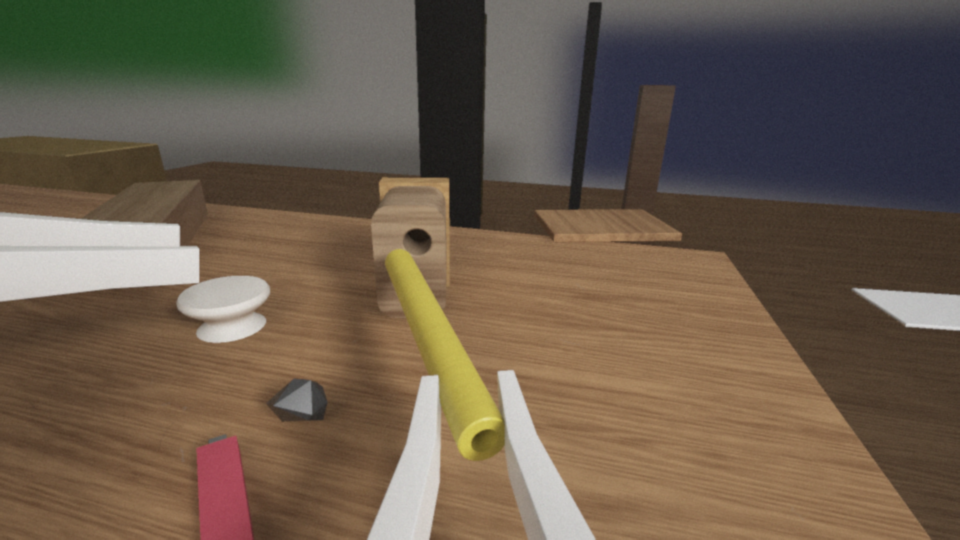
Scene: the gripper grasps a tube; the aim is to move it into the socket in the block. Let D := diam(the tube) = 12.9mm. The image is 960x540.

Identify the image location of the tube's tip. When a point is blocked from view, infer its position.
(398, 262)
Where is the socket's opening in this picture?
(417, 242)
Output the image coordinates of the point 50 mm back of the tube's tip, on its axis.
(421, 308)
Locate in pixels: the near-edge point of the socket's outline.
(420, 229)
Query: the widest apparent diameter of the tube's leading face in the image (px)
28 px
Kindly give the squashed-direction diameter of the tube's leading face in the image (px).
25 px
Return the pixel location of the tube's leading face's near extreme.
(401, 249)
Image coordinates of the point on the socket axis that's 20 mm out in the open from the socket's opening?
(414, 257)
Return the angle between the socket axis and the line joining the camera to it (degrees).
19°
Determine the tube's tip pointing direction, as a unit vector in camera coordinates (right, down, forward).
[-0.32, -0.38, 0.87]
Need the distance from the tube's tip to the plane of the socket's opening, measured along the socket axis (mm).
12.3 mm
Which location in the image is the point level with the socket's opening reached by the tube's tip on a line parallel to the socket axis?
(401, 253)
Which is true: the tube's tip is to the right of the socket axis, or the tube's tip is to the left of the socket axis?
Left
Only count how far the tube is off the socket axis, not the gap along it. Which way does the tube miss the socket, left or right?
left
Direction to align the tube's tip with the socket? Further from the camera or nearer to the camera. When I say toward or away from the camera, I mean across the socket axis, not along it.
Nearer
